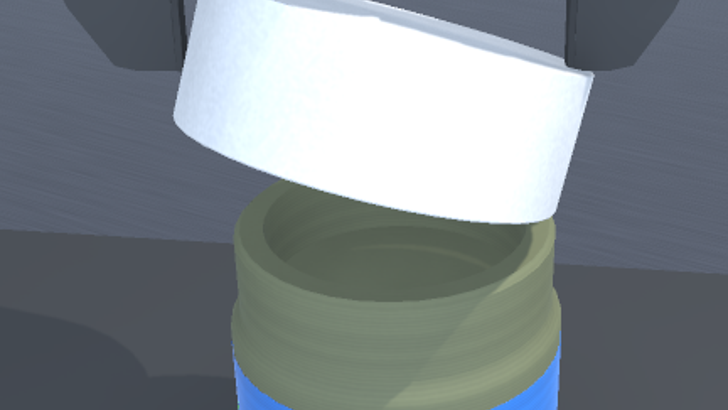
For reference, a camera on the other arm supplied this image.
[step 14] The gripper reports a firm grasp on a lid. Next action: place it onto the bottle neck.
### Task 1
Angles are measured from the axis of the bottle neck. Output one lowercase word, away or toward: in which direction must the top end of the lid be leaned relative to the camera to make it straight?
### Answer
toward

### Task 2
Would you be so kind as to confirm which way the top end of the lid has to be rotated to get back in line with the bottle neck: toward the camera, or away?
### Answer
Toward

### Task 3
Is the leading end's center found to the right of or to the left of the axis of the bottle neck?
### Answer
left

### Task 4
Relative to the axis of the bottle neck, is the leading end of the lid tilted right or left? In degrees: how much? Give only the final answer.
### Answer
15 deg left

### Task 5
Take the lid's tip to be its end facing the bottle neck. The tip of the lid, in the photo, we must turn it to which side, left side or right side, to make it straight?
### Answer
right

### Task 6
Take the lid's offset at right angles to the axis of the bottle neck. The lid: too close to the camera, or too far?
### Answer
Too close
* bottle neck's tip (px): [395, 219]
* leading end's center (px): [368, 161]
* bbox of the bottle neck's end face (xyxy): [239, 154, 548, 301]
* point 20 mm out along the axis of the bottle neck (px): [393, 93]
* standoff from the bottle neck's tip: 12.1 mm
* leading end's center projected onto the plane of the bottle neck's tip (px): [371, 236]
